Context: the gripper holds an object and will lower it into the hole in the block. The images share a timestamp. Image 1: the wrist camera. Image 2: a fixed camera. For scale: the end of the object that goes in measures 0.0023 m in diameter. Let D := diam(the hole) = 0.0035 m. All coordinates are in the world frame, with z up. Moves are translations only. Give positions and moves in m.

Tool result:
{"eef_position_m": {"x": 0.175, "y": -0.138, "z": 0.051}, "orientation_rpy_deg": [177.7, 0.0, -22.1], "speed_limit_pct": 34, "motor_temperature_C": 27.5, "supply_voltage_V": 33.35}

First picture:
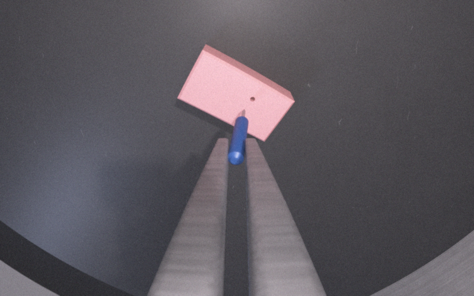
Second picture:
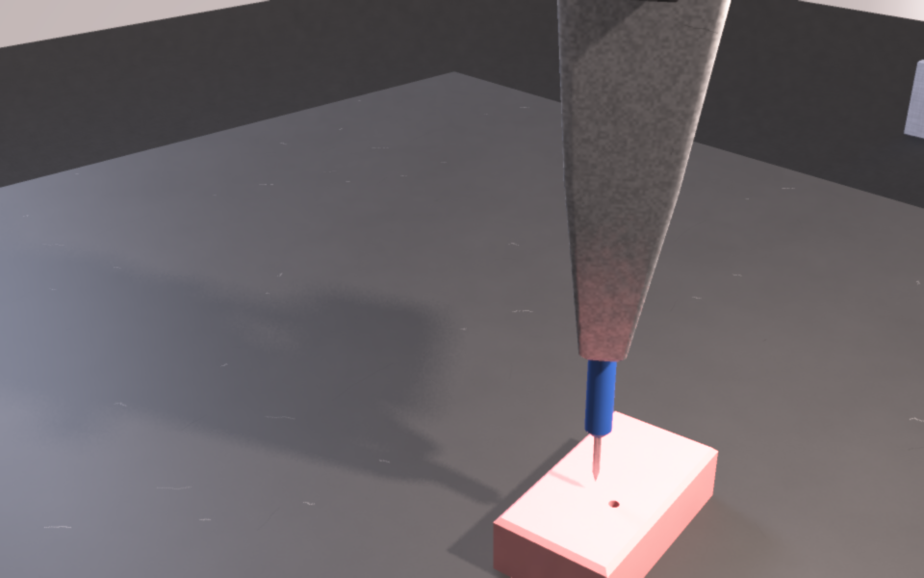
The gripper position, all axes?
{"x": 0.175, "y": -0.138, "z": 0.051}

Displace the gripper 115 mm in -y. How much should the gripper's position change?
{"x": 0.000, "y": -0.115, "z": 0.000}
